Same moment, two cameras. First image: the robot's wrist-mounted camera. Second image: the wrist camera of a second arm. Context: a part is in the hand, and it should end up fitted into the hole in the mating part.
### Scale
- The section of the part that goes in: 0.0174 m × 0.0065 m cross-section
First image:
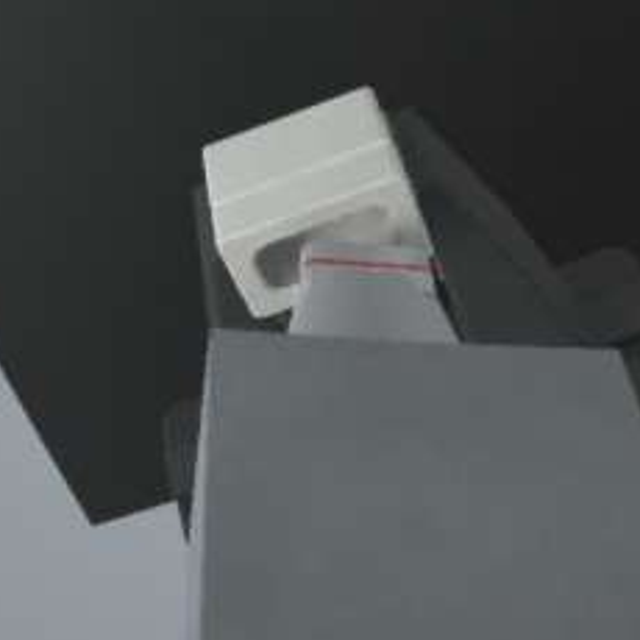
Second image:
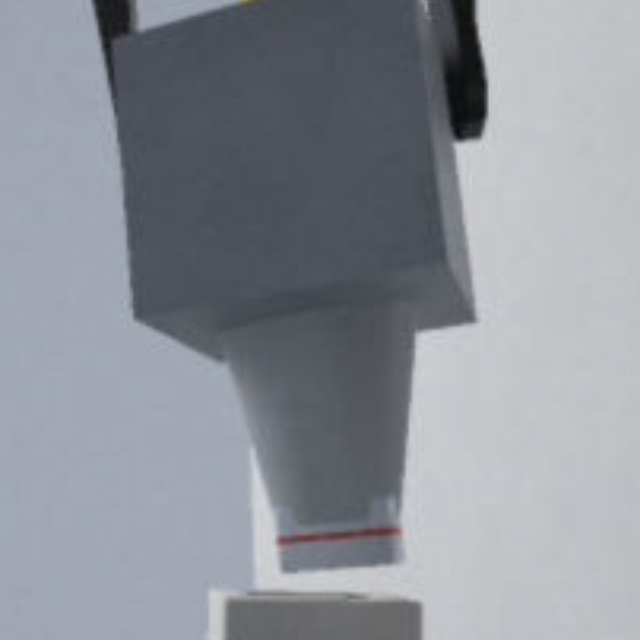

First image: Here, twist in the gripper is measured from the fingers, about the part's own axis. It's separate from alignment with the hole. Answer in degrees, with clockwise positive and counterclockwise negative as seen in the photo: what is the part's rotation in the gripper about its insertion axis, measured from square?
+17°
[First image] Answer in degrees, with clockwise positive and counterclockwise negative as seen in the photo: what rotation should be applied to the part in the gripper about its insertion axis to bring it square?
-17°
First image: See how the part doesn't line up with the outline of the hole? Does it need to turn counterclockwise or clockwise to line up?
counterclockwise
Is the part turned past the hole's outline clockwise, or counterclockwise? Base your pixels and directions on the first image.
clockwise
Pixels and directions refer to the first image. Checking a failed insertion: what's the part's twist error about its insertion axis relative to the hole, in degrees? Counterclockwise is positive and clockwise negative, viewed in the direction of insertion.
-26°
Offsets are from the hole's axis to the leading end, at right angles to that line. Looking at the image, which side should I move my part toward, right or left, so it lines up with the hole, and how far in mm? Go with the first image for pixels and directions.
Left, 4 mm
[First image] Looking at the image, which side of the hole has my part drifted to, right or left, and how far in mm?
Right, 4 mm
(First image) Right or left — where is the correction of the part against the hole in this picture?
Left
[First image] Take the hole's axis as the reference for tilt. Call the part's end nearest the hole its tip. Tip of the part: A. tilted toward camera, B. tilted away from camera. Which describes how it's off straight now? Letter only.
B
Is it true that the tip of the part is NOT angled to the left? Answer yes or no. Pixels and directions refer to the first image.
yes
